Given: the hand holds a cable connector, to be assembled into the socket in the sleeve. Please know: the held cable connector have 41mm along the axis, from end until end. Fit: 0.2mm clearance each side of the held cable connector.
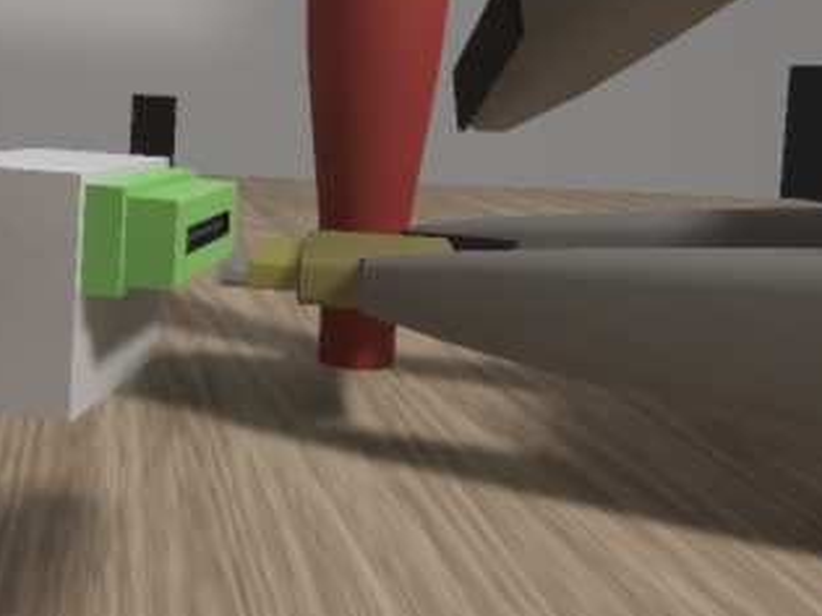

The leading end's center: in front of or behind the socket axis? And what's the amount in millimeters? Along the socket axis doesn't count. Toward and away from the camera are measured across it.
1 mm in front

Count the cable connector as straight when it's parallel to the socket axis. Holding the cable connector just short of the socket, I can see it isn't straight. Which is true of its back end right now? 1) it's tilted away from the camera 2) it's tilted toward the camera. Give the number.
1

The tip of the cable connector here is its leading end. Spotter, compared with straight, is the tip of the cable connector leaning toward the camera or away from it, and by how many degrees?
Toward the camera, 7°

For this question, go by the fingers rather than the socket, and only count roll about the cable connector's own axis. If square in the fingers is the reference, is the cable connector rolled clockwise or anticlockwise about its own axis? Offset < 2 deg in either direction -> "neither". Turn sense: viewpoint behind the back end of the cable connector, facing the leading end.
neither
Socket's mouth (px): (209, 230)
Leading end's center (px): (257, 260)
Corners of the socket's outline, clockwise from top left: (187, 227), (230, 209), (228, 233), (185, 255)
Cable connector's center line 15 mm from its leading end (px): (327, 265)
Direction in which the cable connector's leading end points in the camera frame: [-0.99, -0.05, 0.09]
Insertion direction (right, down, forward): [-0.98, -0.06, 0.20]
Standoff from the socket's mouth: 11 mm
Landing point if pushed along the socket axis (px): (205, 256)
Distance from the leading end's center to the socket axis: 6 mm
